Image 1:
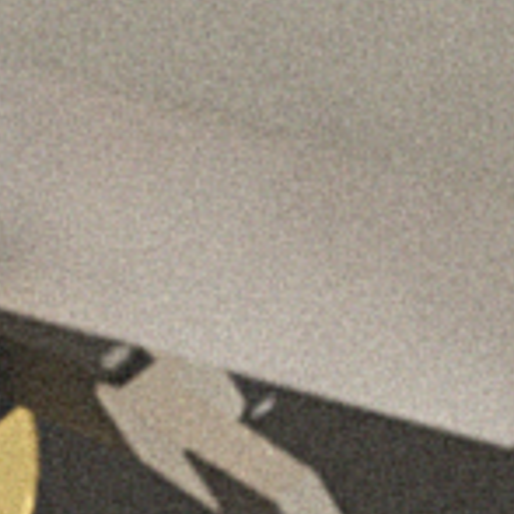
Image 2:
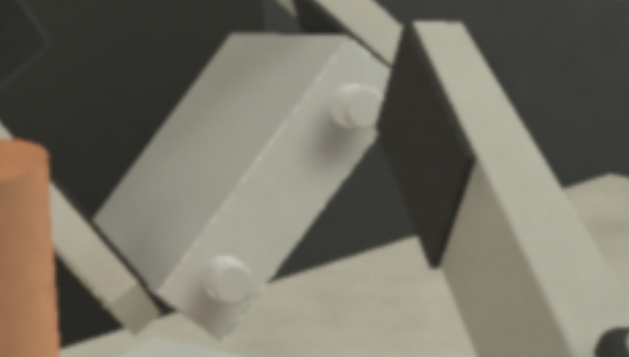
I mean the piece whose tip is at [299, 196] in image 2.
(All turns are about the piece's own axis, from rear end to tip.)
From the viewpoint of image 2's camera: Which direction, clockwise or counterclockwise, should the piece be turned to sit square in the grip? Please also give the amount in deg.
14° clockwise

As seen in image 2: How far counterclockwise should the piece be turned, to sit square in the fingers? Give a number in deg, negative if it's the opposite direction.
-14

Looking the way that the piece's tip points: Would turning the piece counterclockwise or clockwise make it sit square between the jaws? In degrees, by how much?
14° counterclockwise

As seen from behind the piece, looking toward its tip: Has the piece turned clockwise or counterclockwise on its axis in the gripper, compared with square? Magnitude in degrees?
14° clockwise
